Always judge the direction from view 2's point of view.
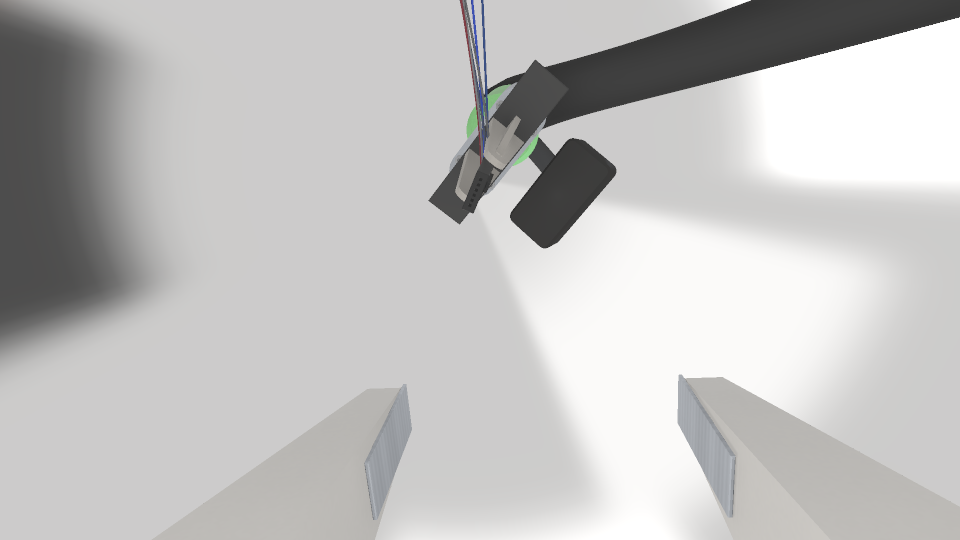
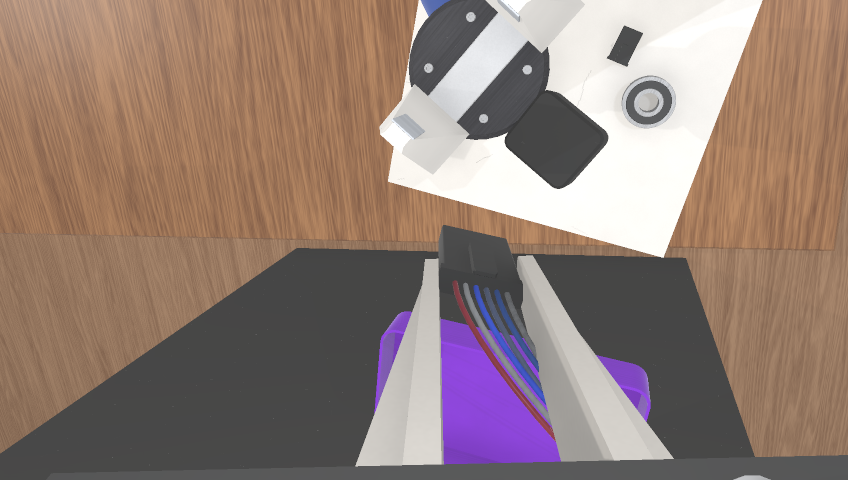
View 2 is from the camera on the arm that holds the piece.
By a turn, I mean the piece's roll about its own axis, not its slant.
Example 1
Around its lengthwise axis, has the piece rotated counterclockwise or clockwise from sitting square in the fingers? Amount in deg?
15 degrees clockwise
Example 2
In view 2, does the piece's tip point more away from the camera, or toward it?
away
